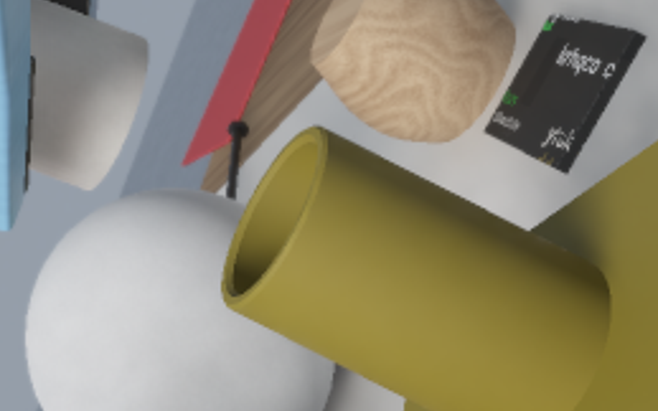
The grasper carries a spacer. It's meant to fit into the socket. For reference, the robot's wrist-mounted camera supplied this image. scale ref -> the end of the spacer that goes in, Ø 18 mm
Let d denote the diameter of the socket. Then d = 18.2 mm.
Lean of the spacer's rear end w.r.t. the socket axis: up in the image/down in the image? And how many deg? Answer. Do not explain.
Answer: 6 degrees down
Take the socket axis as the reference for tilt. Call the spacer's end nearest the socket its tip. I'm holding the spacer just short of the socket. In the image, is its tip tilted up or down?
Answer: Up
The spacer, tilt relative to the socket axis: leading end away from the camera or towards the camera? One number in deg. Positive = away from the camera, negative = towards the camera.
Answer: 6
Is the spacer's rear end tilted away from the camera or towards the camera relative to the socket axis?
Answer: towards
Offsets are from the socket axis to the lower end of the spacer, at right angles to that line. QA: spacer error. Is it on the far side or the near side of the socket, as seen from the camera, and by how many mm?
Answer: Far side, 2.8 mm
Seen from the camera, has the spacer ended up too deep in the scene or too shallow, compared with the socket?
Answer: Too deep
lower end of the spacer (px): [114, 113]
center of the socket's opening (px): [269, 214]
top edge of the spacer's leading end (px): [142, 37]
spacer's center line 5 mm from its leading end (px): [72, 97]
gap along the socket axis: 19.6 mm
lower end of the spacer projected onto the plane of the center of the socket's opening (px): [272, 193]
